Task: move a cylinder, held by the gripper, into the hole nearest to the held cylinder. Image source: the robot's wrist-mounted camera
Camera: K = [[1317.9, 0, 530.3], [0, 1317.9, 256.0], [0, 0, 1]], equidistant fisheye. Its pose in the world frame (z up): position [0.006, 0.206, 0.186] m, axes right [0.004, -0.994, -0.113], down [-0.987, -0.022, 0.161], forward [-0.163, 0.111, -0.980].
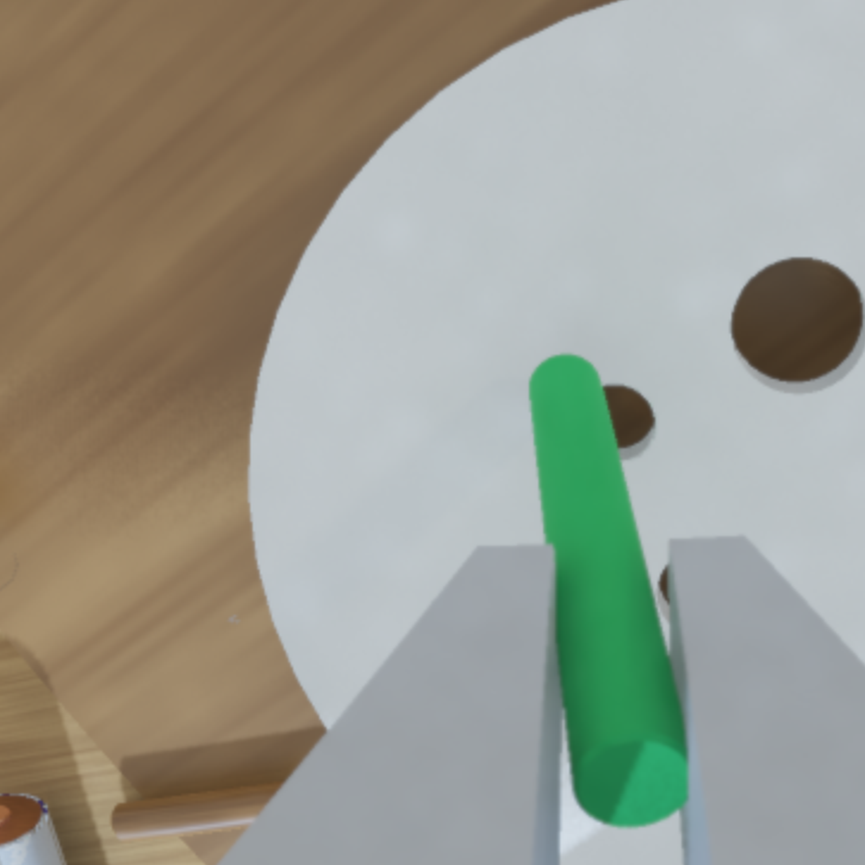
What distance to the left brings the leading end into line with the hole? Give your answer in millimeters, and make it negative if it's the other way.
-7.2

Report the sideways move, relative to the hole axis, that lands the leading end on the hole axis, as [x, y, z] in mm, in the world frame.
[-6.7, -5.9, 0.0]

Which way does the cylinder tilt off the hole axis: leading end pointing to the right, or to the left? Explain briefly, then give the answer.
Leading end at (564, 386)
50 mm back along its center line: (602, 596)
If it were straight, that would be at (513, 534)
The difference has a component of 101.6 px to the right
At about 11.48 px/mm, that's 101.6 / 11.48 = 8.9 mm
Its rear end leans asin(8.9 / 50) = 10° that way, so its leading end points to the left
So: left

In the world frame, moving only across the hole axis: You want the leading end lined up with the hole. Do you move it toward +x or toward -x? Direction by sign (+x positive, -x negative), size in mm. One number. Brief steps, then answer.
Move to the right ≈ 7.2 mm, along [-0.23, -0.97, 0.00]
Move further from the camera ≈ 5.2 mm, along [-0.97, 0.23, 0.00]
x: 7.2 × -0.23 + 5.2 × -0.97 = -6.7 mm
So: -6.7

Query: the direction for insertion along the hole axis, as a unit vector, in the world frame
[0.00, 0.00, -1.00]

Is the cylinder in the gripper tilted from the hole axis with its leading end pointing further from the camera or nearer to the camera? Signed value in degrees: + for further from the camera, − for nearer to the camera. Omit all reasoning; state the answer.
-5

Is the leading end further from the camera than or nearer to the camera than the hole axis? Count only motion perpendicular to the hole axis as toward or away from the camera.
nearer

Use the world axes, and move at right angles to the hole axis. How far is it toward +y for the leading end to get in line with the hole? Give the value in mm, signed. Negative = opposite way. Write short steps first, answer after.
Move to the right ≈ 7.2 mm, along [-0.23, -0.97, 0.00]
Move further from the camera ≈ 5.2 mm, along [-0.97, 0.23, 0.00]
y: 7.2 × -0.97 + 5.2 × 0.23 = -5.8 mm
So: -5.8

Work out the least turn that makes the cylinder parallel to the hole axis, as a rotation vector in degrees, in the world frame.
[-9, 7, 0]

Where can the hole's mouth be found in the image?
(614, 423)

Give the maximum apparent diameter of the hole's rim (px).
81 px

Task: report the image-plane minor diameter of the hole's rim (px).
77 px

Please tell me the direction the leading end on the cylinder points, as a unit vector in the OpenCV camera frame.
[-0.04, -0.28, 0.96]

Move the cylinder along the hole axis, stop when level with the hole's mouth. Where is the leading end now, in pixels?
(569, 372)
